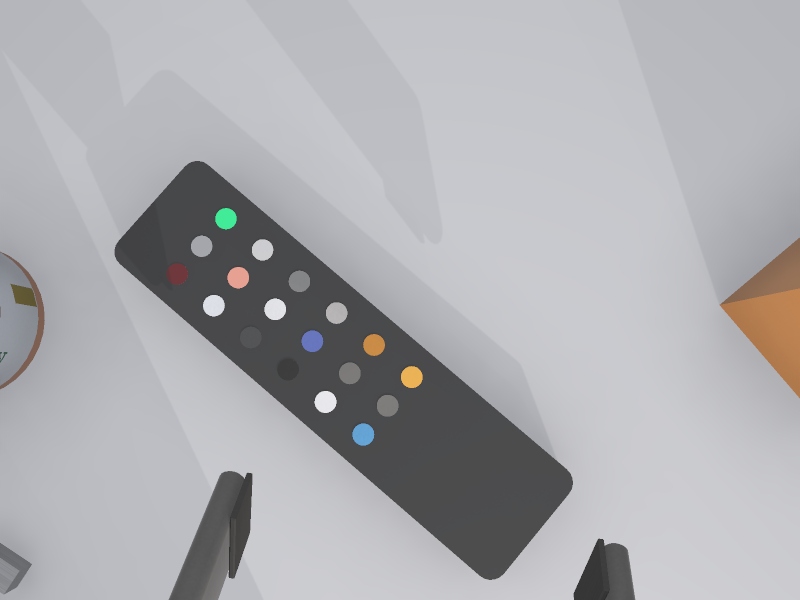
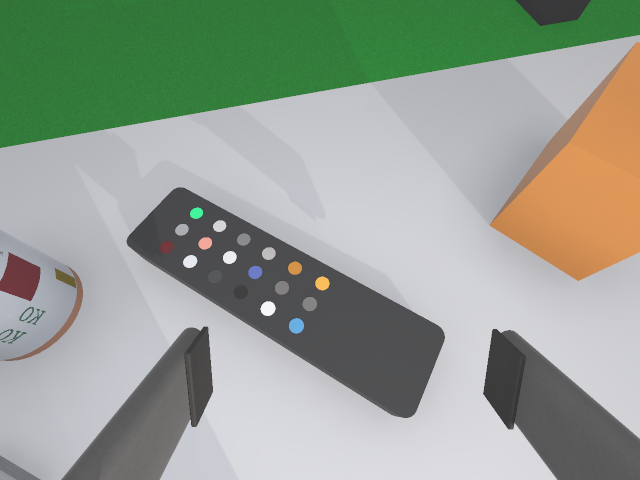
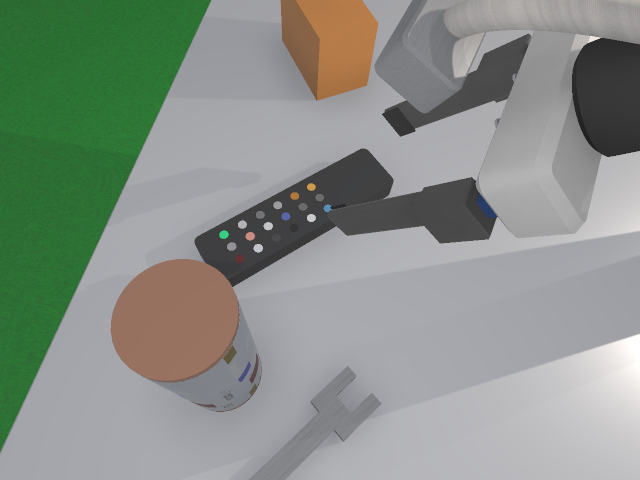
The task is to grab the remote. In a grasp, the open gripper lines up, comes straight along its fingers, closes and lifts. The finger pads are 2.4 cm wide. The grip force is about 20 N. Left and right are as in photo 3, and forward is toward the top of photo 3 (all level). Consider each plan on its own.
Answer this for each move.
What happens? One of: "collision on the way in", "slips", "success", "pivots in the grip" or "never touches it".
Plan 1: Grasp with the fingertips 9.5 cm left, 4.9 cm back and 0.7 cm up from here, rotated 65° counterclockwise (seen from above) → never touches it
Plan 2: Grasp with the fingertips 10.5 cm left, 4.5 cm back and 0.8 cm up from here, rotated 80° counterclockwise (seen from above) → never touches it
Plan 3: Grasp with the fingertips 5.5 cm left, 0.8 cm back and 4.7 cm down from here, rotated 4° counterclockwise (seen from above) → collision on the way in
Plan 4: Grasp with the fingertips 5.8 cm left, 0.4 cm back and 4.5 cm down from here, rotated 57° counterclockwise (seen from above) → success
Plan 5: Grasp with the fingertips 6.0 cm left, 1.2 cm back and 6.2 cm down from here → collision on the way in
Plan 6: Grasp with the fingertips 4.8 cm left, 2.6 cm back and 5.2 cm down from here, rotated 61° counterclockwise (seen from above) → collision on the way in
